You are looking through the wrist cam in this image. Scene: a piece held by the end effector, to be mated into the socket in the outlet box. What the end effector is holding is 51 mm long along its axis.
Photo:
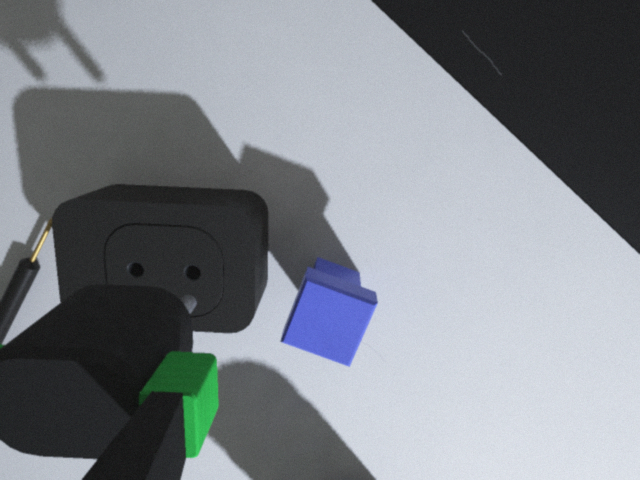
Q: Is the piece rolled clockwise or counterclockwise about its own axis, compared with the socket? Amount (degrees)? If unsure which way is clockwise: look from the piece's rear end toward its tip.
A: 1° counterclockwise
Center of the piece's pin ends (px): (156, 299)
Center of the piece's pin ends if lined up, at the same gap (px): (135, 298)
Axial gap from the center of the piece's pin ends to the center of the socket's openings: 23.9 mm
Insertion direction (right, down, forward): [0.04, -0.27, 0.96]
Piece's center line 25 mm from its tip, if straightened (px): (118, 340)

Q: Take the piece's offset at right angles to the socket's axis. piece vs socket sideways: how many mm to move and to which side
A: 6.1 mm, left

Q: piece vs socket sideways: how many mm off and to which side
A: 6.1 mm, right

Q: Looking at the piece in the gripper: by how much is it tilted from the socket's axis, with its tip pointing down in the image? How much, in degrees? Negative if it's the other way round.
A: -1
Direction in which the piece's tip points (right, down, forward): [0.04, -0.29, 0.96]
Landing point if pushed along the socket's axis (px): (182, 272)
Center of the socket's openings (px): (163, 271)
